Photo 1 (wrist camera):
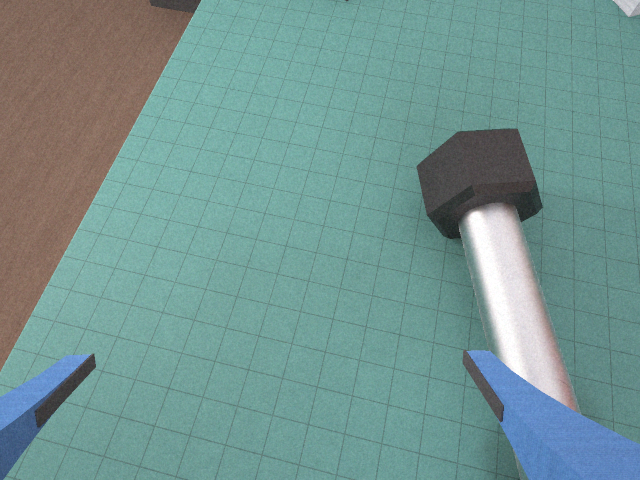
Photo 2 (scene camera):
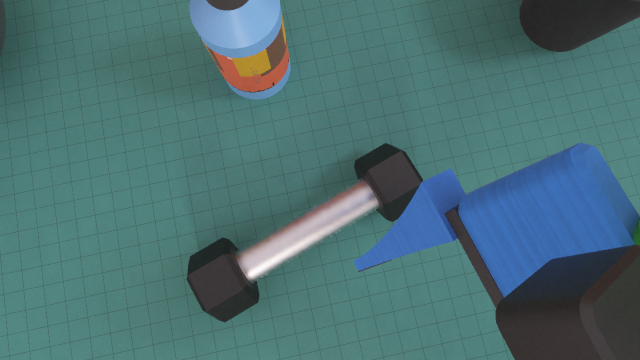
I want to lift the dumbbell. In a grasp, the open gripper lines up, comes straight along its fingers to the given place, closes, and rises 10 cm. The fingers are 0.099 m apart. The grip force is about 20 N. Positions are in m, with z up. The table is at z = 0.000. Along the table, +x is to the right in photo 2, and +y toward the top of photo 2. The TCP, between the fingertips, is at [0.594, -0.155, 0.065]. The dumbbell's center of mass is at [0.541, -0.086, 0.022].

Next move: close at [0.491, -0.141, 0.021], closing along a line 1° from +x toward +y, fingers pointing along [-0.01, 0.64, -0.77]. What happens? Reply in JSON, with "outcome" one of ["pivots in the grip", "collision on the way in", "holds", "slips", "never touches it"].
{"outcome": "slips"}
